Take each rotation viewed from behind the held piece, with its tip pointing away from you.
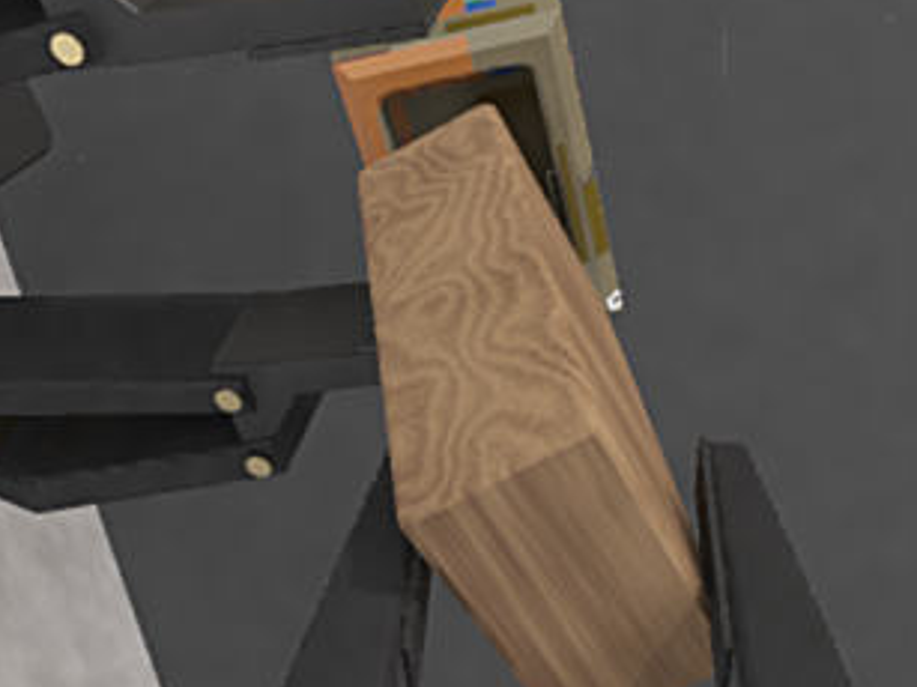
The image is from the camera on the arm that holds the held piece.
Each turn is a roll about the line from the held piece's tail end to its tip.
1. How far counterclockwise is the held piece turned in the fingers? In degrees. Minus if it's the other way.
26

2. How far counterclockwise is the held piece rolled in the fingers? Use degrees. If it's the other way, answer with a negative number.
26
